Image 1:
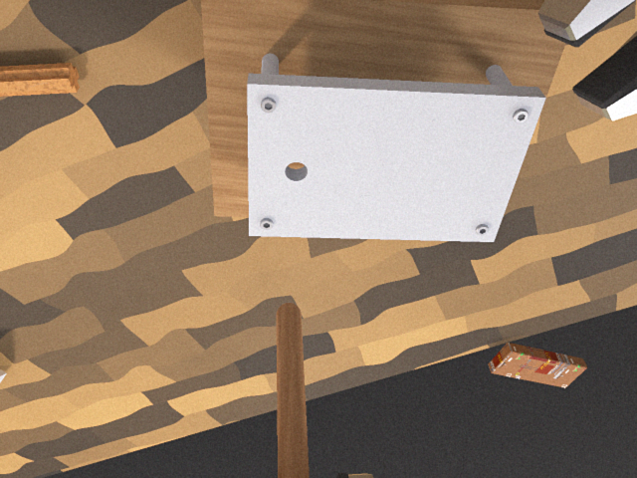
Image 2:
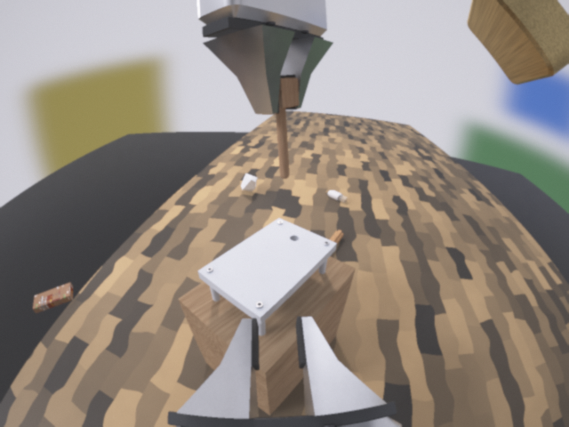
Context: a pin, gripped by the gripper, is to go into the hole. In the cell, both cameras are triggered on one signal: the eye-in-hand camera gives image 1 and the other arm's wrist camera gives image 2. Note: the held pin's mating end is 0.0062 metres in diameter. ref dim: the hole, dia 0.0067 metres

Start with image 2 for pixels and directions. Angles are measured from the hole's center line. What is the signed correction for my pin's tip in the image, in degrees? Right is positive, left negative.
-5°
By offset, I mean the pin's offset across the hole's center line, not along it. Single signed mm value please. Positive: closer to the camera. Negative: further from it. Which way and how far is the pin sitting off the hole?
-8.3
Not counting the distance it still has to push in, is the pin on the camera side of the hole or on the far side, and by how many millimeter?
On the far side, 8.3 mm.
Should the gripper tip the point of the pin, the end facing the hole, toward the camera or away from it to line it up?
Away from it
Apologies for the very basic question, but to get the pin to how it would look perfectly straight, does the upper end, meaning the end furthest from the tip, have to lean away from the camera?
No
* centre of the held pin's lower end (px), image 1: (288, 305)
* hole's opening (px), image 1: (296, 171)
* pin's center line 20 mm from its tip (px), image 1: (290, 377)
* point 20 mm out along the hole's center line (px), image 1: (297, 215)
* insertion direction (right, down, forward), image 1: [-0.04, -0.66, 0.75]
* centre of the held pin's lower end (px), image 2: (284, 178)
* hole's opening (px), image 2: (294, 238)
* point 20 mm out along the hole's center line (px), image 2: (295, 213)
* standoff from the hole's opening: 41.5 mm
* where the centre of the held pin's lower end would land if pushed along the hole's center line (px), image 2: (283, 230)
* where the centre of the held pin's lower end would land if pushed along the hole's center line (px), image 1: (287, 202)
